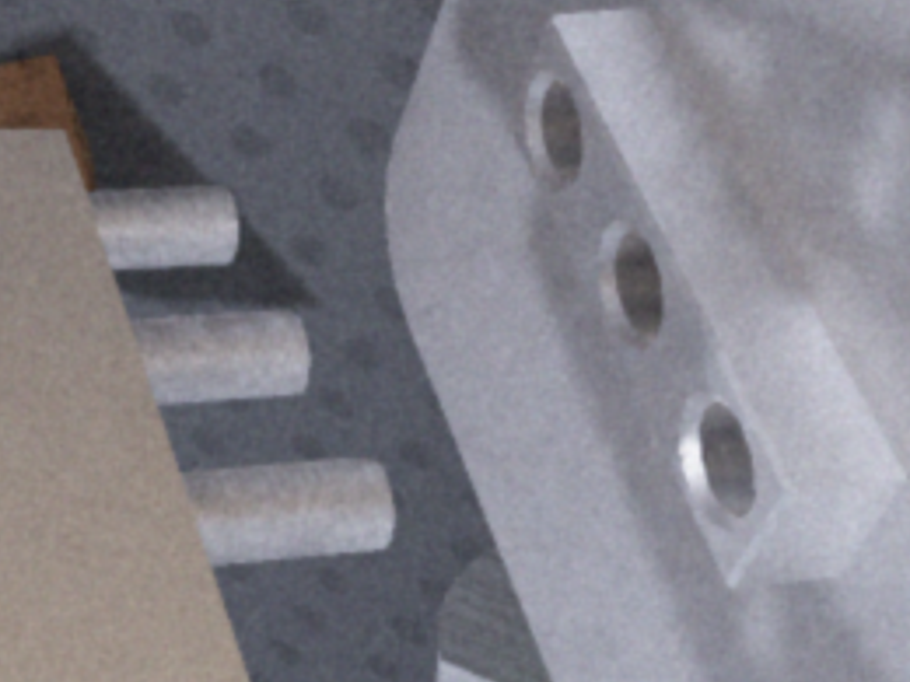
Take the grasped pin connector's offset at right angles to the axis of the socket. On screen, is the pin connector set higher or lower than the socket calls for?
lower
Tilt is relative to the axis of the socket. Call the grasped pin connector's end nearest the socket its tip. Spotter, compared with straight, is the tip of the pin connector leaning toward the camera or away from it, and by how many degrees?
Away from the camera, 2.9°
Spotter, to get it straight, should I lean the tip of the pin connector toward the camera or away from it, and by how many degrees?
Toward the camera, 2.9°
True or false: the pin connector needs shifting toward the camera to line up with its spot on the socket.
False
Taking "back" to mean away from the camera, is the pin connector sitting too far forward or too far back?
too far forward
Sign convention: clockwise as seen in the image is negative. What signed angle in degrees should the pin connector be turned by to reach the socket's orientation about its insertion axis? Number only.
-15.7
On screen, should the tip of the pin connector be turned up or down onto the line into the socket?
up
